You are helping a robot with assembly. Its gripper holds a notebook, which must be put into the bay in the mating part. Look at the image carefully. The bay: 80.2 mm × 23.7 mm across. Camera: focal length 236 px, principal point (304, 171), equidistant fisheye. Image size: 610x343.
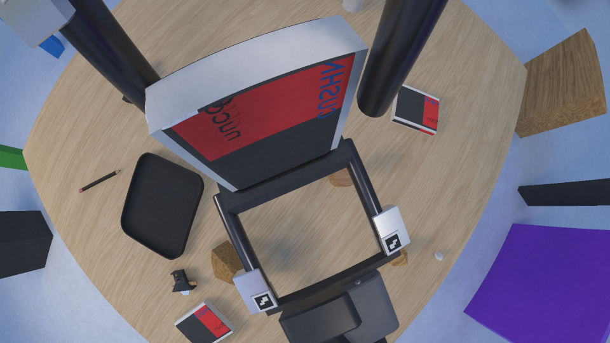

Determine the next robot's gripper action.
It's lined up and straight, so slide it straight in.
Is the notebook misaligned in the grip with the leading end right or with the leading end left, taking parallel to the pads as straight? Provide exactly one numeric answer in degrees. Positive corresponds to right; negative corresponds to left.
0
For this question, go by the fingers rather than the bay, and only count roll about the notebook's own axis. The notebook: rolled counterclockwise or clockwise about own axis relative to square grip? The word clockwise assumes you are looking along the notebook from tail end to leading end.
counterclockwise
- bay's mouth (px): (279, 157)
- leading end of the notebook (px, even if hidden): (278, 156)
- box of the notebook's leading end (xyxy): [226, 126, 331, 188]
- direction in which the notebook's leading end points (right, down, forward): [0.00, 0.27, 0.96]
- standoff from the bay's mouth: 0.0028 m
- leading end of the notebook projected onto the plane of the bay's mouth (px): (279, 157)
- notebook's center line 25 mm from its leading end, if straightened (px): (274, 142)
